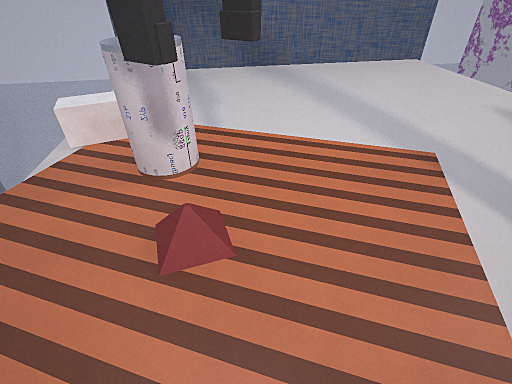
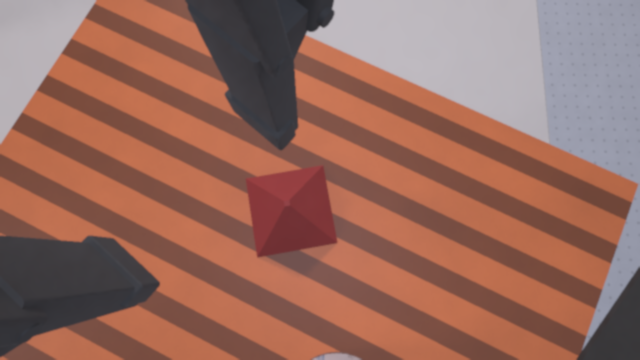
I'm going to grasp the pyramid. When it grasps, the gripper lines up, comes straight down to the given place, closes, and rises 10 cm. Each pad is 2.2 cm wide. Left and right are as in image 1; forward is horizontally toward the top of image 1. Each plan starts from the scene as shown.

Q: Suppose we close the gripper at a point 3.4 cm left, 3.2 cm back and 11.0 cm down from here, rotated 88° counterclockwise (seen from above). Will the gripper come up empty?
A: Yes.

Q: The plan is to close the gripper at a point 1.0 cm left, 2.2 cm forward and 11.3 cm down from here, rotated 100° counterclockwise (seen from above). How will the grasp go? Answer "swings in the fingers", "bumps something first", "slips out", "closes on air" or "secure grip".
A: closes on air

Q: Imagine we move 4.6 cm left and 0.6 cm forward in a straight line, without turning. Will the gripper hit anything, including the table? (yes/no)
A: no

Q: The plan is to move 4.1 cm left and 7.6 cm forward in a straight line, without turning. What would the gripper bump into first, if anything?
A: Nothing
